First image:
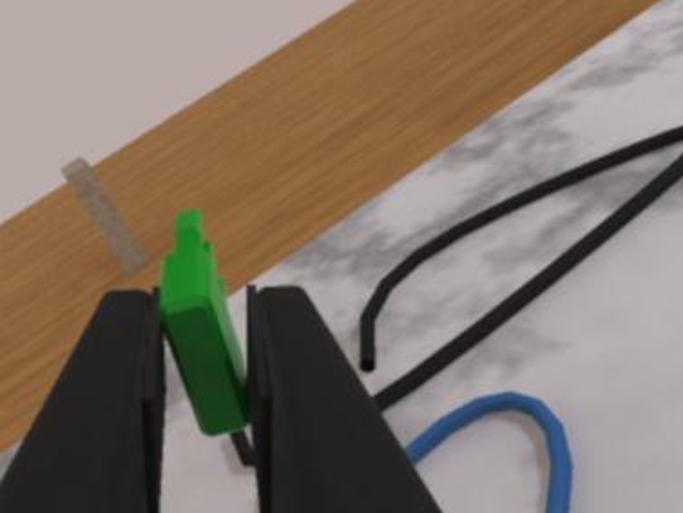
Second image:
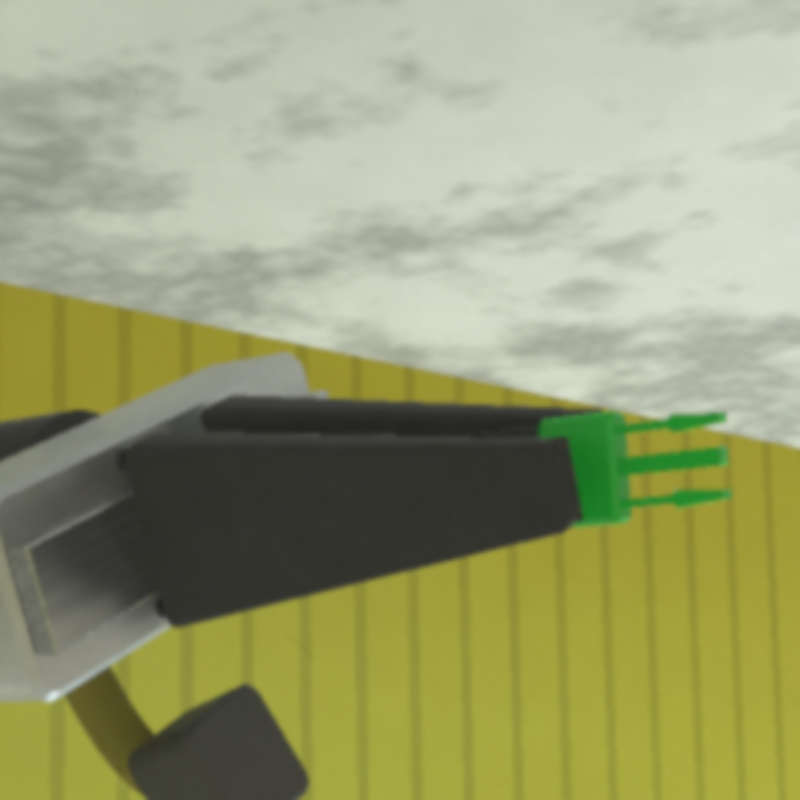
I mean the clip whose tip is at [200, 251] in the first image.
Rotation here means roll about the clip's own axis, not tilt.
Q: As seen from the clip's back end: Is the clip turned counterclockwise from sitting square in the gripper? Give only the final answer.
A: Yes
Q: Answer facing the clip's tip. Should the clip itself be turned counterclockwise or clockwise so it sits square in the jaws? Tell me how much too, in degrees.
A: 16° counterclockwise
